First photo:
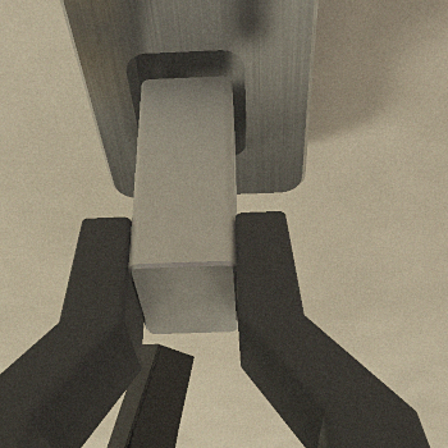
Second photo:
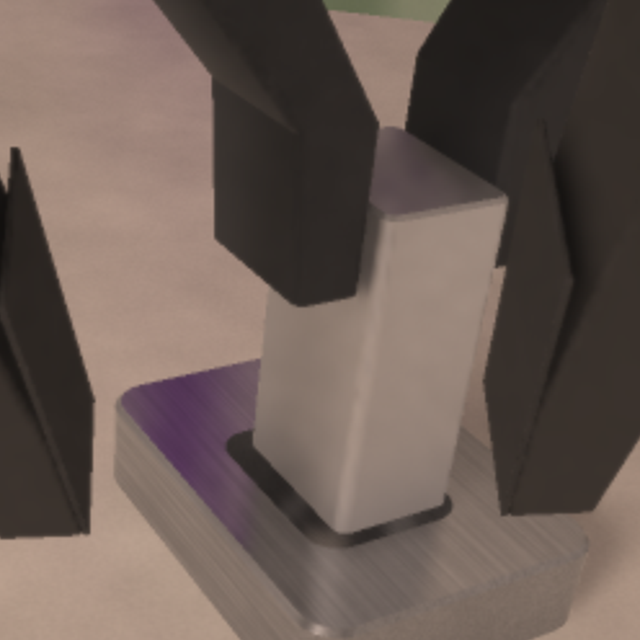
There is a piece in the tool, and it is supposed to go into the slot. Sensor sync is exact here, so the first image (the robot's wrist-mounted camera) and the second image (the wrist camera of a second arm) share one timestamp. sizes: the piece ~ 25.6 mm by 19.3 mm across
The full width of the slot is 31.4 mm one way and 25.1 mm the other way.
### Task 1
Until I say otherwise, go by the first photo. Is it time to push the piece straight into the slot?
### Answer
Yes. It's lined up and straight, so guide it straight in.
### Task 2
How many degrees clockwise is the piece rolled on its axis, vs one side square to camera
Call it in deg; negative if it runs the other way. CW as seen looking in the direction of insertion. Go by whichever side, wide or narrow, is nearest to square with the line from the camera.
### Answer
-6
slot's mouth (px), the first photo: [190, 109]
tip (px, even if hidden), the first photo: [191, 120]
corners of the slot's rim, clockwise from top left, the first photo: [122, 54], [244, 49], [247, 156], [144, 160]
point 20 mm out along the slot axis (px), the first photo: [188, 177]
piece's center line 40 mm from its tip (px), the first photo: [188, 268]
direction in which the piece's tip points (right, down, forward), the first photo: [-0.01, -0.86, 0.51]
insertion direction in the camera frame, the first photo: [-0.01, -0.86, 0.52]
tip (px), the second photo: [345, 473]
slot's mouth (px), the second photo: [336, 474]
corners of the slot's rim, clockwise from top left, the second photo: [213, 438], [348, 404], [466, 511], [322, 556]
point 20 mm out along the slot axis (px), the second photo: [353, 359]
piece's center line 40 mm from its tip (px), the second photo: [384, 225]
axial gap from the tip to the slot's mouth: 1 mm
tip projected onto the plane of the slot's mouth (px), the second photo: [344, 481]
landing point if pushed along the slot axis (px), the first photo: [191, 116]
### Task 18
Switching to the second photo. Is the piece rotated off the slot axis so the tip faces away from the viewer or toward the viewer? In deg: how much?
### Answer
0 degrees
